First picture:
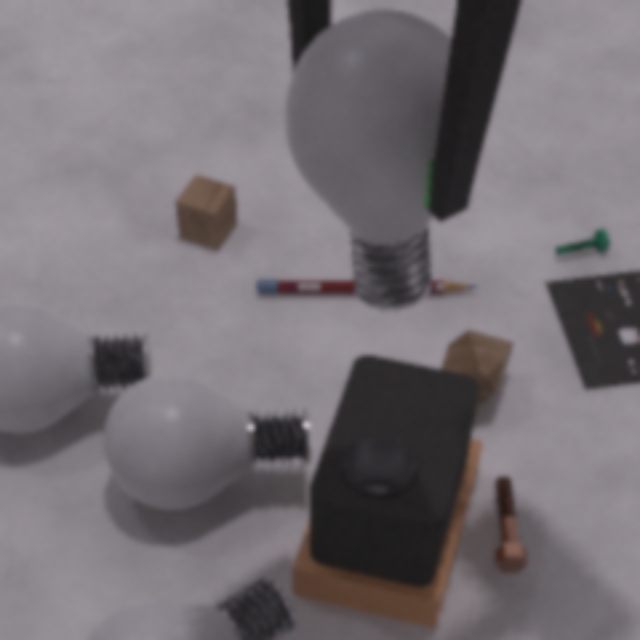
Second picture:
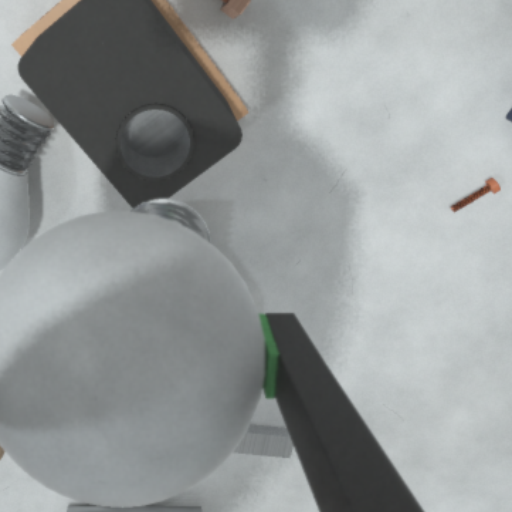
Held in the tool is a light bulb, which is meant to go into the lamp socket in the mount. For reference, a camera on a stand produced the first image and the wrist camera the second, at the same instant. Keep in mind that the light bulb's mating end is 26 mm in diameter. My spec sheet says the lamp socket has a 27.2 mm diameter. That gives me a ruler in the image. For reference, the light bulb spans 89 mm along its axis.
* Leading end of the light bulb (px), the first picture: [393, 289]
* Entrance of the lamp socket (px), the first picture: [379, 464]
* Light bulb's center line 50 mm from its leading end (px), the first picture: [384, 148]
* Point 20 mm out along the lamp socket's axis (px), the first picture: [382, 430]
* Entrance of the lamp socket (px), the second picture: [155, 143]
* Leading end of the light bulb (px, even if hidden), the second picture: [165, 240]
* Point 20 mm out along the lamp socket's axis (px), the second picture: [156, 159]
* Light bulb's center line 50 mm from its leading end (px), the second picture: [129, 330]
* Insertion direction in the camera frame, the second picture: [0.00, -0.39, 0.92]
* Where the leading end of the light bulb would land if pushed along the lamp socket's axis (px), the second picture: [156, 144]
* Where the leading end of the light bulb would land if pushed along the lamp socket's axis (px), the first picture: [380, 465]
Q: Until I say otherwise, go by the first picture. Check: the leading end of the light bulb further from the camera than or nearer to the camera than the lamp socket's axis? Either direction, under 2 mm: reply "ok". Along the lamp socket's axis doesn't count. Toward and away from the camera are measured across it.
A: ok
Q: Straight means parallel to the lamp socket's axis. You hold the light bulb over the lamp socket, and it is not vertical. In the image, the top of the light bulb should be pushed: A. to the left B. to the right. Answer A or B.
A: B
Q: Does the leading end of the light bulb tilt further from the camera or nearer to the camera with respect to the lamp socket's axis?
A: Nearer
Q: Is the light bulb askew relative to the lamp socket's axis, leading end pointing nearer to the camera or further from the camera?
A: Nearer
